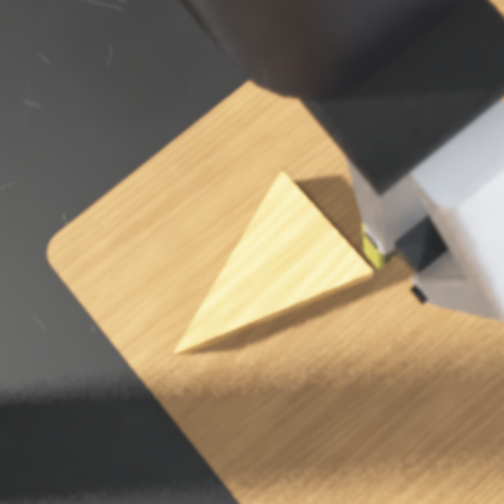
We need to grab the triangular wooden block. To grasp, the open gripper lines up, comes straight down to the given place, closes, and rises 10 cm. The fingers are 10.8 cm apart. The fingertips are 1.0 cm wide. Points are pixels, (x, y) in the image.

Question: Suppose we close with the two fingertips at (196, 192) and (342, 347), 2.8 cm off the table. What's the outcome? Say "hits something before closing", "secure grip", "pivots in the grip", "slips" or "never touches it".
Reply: never touches it
